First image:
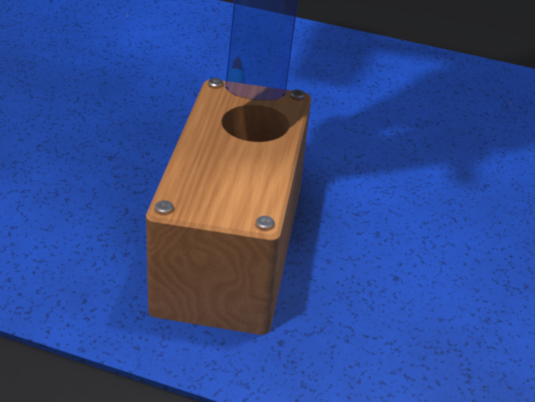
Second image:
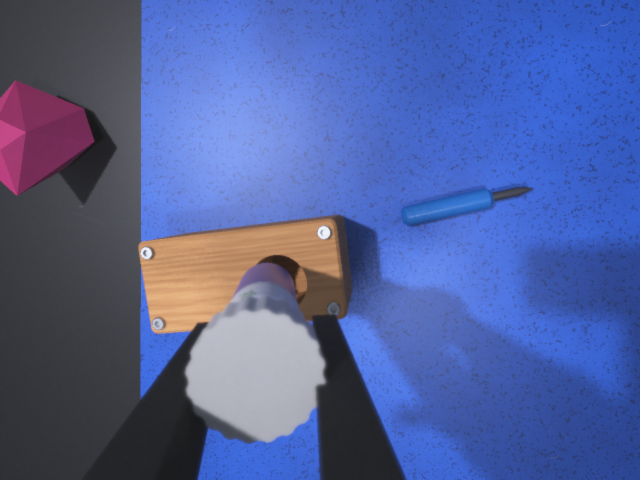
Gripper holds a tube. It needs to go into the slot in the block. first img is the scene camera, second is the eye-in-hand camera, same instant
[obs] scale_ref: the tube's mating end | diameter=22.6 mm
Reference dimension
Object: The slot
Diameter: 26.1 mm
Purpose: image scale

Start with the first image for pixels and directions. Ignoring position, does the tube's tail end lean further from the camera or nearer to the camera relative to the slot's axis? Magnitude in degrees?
14° further

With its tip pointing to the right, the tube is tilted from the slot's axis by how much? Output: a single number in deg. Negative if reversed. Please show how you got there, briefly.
Tip at [255, 92]
30 mm back along its center line: [264, 11]
If it were straight, that would be at [260, 17]
The difference has a component of 3.8 px to the right
At about 2.83 px/mm, that's 3.8 / 2.83 = 1.3 mm
Its tail end leans asin(1.3 / 30) = 2° that way, so its tip points to the left
So: -2

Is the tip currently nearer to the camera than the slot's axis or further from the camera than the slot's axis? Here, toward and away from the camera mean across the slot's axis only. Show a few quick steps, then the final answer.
The first image: tip at [255, 92], slot at [255, 122]
The second image: tip at [266, 289], slot at [278, 283]
Let g be the gap along the axis, d the offset away from the first image's camera, and s the offset to the right in the first image
s ≈ -0.9 mm
In the first image it looks 11.3 mm out along the axis: 0.84 g + 0.54 d = 11.3
In the second image it looks 5.0 mm out along the axis: 0.32 g - 0.84 d + 0.44 s = 5.0
Solving: g = 14.1 mm, d = -1.0 mm
So: Nearer
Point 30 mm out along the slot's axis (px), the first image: [260, 52]
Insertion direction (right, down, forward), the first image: [-0.07, 0.79, 0.61]
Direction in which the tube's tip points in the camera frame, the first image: [-0.12, 0.91, 0.41]
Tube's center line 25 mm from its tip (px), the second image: [265, 304]
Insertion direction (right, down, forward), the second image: [0.15, -0.10, 0.98]
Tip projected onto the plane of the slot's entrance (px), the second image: [275, 282]
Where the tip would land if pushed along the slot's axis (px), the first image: [253, 124]
